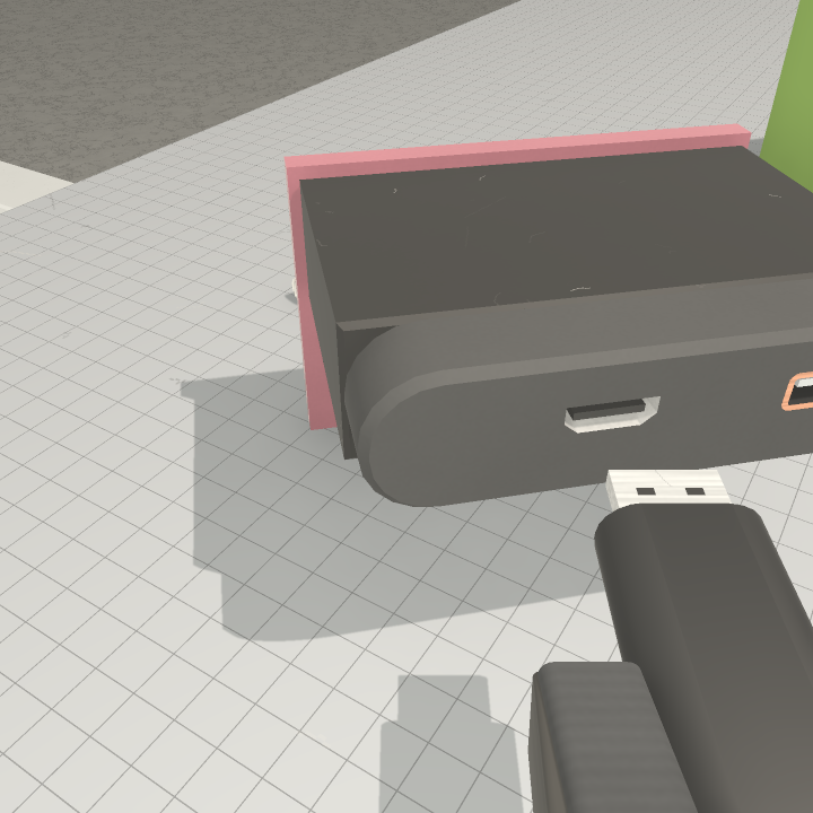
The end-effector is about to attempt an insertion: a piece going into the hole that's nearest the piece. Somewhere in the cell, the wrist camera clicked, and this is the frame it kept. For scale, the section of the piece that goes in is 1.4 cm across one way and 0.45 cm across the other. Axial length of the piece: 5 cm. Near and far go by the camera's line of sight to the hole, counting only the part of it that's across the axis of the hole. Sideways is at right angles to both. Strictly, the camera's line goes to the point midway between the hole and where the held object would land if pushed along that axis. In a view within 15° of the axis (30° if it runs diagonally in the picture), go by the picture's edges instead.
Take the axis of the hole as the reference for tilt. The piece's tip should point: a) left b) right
a
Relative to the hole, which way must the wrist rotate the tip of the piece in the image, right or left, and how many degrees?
Left, 9.8 degrees
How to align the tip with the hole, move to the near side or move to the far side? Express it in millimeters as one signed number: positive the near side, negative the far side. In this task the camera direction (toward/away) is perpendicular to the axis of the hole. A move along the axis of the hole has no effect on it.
-1.2
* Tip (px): [659, 481]
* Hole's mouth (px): [611, 415]
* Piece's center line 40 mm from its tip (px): [762, 775]
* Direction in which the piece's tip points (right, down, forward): [0.00, -0.61, 0.79]
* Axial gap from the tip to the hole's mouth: 16.0 mm
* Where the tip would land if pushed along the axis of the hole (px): [611, 409]
